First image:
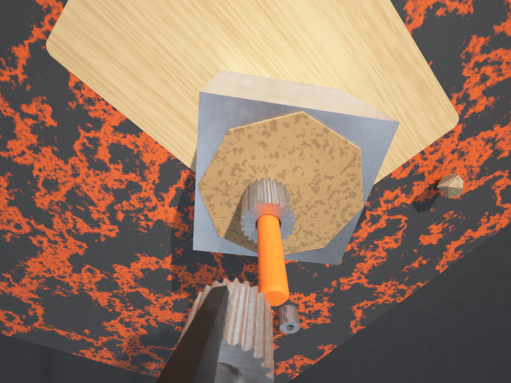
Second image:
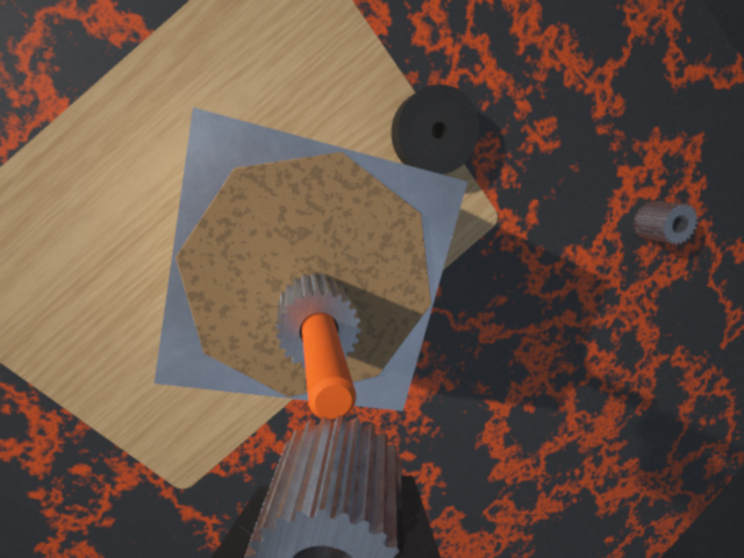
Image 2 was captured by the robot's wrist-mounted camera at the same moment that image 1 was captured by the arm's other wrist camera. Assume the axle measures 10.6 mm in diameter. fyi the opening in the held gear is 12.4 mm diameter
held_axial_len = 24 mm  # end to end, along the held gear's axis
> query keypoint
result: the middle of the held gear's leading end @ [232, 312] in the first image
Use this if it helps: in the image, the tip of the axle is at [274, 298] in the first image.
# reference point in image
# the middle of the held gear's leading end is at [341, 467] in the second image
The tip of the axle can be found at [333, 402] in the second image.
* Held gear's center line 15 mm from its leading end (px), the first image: [225, 350]
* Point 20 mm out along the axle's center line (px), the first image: [279, 360]
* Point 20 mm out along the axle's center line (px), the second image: [345, 464]
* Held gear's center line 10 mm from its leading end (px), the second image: [335, 505]
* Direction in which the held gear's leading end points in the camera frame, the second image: [0.04, -0.28, 0.96]
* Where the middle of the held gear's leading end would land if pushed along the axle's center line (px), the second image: [339, 457]
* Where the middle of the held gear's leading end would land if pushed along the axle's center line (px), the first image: [233, 303]
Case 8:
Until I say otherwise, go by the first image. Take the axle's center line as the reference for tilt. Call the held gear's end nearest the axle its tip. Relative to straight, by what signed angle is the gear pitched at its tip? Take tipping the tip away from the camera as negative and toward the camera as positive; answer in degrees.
-14°
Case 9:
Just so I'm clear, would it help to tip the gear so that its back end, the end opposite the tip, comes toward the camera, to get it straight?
No
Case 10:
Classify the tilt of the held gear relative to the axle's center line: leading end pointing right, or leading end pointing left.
Right
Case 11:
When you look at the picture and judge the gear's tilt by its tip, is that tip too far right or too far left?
The tip is too far right.
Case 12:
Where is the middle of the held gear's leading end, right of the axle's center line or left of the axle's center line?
Left
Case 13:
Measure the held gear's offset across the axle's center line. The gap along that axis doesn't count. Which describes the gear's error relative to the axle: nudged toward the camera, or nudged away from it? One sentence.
It's nudged away from the camera.
